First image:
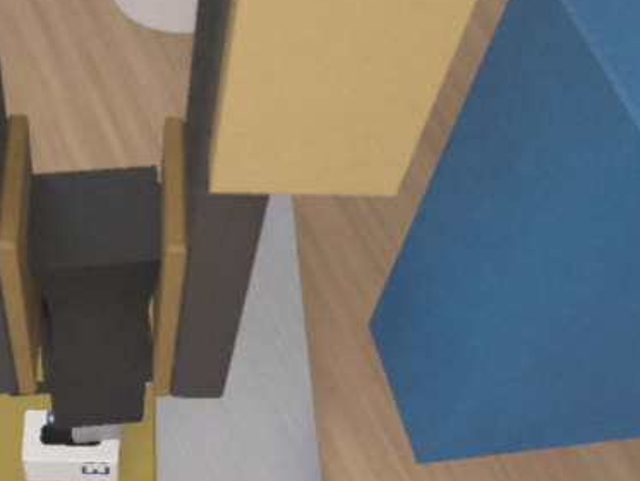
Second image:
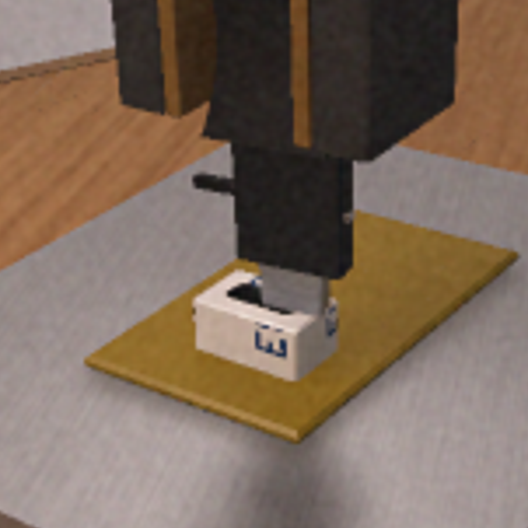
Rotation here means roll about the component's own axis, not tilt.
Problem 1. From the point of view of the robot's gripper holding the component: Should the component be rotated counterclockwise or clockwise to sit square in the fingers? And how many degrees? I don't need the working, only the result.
7.0° clockwise
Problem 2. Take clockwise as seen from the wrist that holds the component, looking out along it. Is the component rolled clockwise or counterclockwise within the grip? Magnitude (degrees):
7.0° counterclockwise
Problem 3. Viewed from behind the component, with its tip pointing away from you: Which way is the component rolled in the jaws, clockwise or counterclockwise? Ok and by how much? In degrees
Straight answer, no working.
7.0° counterclockwise
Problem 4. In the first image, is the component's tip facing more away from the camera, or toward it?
away
